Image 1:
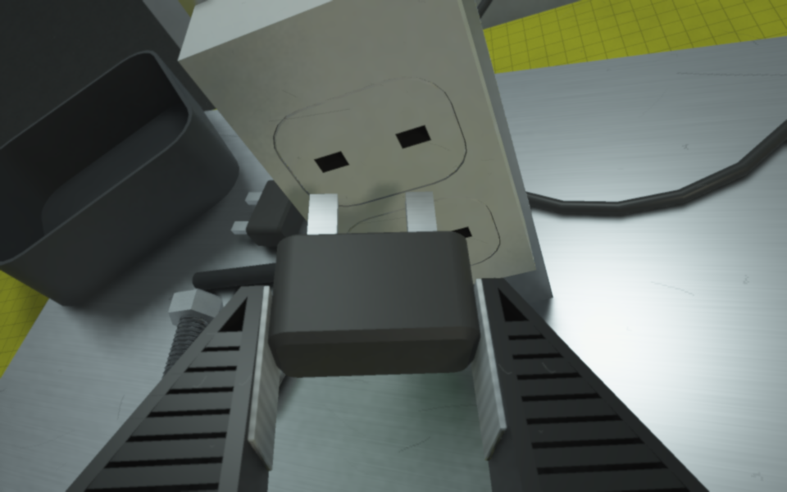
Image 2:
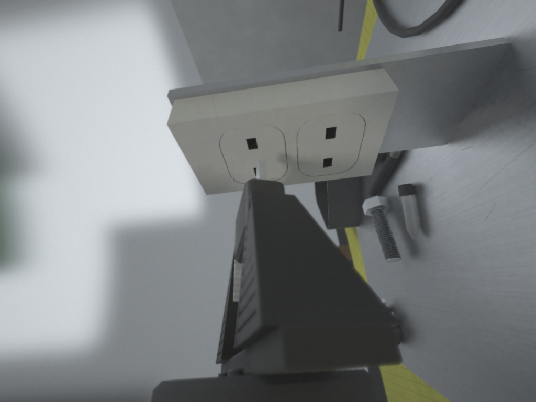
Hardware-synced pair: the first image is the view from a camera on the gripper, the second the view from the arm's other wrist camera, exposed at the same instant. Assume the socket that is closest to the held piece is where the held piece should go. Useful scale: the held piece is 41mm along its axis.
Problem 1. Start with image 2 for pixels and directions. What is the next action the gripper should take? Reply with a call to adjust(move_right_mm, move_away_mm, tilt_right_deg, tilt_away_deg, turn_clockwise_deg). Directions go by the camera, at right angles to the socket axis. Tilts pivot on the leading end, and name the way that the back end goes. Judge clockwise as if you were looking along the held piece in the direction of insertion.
adjust(-0.5, -0.4, 0, 0, -21)
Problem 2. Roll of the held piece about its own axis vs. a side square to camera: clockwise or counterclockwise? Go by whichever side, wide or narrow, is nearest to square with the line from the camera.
Clockwise
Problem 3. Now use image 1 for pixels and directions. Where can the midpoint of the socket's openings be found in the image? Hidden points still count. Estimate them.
[371, 149]
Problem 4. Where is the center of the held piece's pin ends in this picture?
[371, 197]
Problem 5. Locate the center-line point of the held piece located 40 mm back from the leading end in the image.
[375, 353]
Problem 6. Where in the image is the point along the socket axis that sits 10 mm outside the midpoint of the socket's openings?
[372, 179]
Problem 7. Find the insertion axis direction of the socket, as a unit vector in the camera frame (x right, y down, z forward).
[-0.04, -0.81, 0.59]
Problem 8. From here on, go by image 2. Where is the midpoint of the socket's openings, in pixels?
[255, 158]
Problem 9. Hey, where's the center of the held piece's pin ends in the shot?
[257, 178]
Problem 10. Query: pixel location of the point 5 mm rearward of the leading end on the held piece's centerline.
[257, 185]
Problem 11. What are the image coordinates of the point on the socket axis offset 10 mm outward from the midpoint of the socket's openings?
[255, 171]
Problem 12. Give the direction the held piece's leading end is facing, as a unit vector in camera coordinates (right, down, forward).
[-0.05, -0.81, 0.59]
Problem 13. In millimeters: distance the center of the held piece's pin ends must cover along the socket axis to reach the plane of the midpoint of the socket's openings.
15.3 mm
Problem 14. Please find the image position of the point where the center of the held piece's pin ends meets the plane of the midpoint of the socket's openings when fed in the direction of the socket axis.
[256, 158]
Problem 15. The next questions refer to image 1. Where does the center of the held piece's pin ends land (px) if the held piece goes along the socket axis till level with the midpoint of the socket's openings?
[370, 151]
